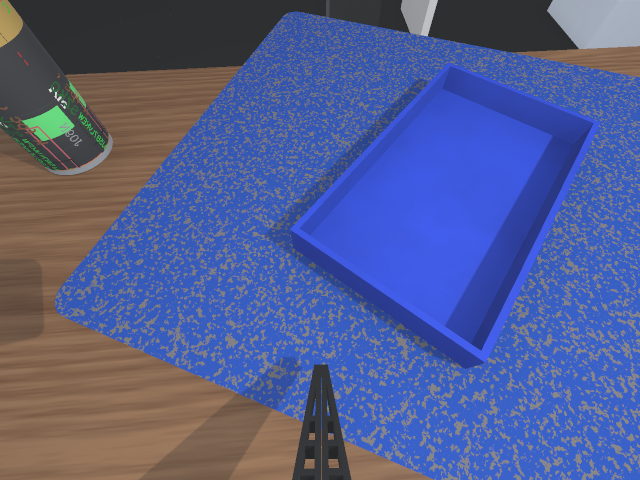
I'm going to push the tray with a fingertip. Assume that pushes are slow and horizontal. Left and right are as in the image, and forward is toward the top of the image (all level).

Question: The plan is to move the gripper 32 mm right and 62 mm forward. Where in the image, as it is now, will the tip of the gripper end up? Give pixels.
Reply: (375, 256)

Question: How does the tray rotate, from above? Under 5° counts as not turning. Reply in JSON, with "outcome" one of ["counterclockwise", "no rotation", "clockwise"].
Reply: {"outcome": "no rotation"}
